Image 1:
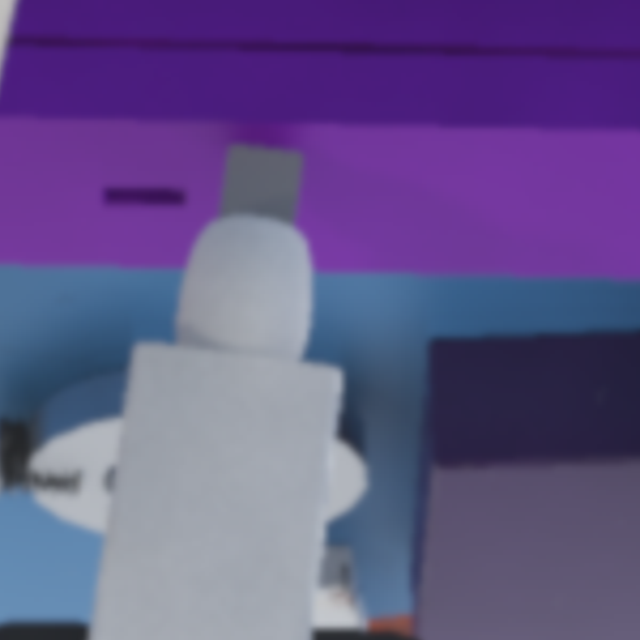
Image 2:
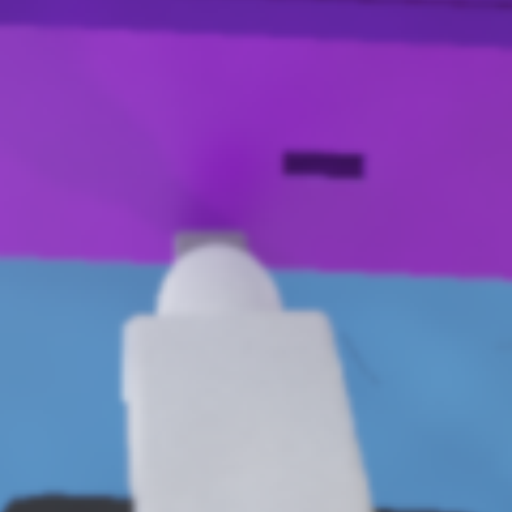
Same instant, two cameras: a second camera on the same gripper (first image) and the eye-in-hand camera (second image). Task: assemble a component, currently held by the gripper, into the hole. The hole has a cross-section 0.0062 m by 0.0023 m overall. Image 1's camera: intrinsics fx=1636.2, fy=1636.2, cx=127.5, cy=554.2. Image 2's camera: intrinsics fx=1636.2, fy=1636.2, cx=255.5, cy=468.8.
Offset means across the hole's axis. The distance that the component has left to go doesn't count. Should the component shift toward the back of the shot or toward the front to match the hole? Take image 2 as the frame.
Toward the front
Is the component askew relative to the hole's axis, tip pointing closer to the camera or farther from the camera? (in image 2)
farther
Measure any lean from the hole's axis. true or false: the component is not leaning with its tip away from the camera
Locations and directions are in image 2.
false
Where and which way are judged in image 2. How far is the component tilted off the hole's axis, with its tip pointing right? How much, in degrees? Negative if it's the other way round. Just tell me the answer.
-7
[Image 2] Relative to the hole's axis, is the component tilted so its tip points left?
yes
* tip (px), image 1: (265, 153)
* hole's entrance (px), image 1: (145, 197)
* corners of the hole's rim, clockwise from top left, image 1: (104, 188), (185, 190), (184, 206), (105, 204)
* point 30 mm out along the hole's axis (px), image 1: (136, 563)
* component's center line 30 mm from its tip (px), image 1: (212, 544)
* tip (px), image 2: (209, 240)
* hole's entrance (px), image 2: (324, 166)
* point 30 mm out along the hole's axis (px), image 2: (324, 424)
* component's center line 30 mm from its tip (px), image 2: (241, 474)
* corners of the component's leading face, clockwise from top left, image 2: (175, 232), (243, 231), (243, 247), (175, 249)
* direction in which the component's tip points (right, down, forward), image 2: [-0.09, -0.62, 0.78]
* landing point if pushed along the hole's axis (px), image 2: (209, 236)
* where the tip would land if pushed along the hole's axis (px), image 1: (265, 147)
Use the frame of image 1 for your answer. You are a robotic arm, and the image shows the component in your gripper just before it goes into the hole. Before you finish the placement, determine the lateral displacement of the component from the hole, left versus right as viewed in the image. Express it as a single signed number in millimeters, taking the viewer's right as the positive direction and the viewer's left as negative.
+9.0 mm
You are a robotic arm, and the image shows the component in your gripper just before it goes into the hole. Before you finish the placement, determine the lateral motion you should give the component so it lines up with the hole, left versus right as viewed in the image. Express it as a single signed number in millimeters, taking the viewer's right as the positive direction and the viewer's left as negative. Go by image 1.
-9.0 mm
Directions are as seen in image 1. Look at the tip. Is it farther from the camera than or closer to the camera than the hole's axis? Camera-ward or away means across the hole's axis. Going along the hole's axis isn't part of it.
closer
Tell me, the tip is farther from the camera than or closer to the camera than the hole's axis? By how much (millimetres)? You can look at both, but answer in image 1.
closer, 6.6 mm
